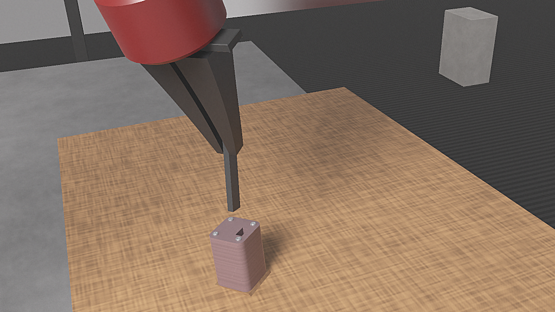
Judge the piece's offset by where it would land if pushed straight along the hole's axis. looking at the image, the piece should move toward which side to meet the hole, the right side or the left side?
the right side
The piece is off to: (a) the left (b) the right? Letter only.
a
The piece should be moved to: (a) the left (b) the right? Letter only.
b
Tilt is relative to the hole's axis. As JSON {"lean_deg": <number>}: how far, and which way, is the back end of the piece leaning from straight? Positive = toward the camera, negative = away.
{"lean_deg": -6.7}
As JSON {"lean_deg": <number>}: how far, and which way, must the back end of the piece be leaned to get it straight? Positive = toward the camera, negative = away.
{"lean_deg": 6.7}
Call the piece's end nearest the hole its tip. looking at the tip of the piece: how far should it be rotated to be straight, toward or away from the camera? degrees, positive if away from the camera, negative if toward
+6.7°
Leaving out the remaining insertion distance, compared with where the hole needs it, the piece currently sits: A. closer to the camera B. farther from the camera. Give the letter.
B
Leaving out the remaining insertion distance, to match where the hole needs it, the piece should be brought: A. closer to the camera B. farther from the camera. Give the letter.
A
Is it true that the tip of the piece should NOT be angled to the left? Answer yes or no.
yes
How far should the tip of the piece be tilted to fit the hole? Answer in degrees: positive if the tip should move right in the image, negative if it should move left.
+4.5°
